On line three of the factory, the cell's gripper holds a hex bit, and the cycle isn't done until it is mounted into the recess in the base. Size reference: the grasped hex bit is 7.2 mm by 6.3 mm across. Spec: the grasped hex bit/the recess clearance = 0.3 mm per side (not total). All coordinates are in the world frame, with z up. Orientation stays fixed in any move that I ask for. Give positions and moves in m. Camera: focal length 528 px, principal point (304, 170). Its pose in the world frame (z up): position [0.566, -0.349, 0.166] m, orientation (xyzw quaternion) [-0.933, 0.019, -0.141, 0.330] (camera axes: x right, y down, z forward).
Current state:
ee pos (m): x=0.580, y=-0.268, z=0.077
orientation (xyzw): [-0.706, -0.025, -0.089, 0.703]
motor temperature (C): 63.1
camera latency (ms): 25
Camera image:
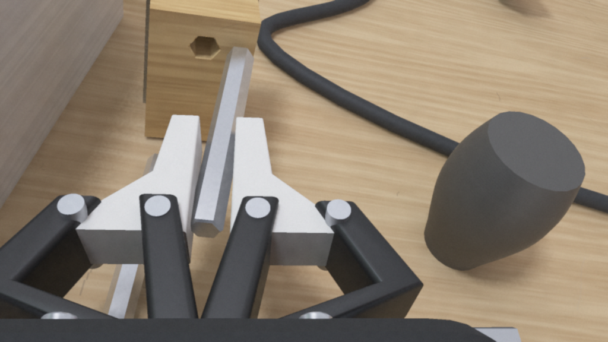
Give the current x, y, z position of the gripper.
x=0.580, y=-0.268, z=0.077

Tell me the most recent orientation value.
[-0.706, -0.025, -0.089, 0.703]
